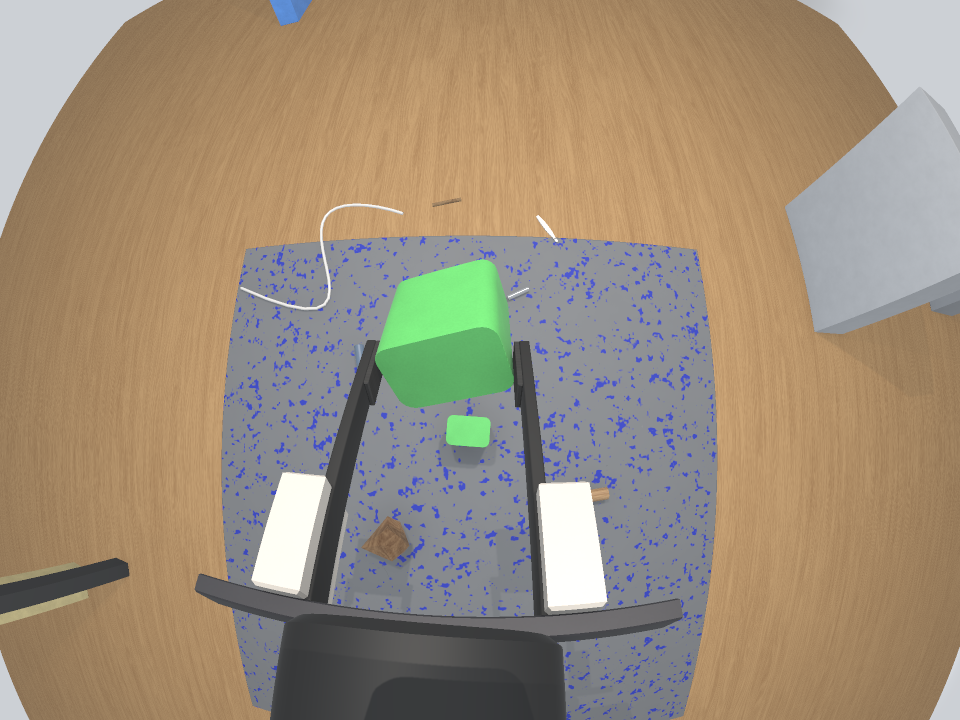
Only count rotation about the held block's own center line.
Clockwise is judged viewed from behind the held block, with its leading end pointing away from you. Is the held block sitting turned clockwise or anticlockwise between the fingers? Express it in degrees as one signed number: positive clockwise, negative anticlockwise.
-17
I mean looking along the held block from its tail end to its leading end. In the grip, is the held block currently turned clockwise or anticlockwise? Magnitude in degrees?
Anticlockwise, 17 deg
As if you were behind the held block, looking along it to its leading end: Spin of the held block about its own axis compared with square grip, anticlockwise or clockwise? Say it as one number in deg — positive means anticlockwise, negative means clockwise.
+17
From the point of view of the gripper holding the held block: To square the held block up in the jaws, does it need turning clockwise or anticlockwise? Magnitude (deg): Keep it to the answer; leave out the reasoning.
Clockwise, 17 deg
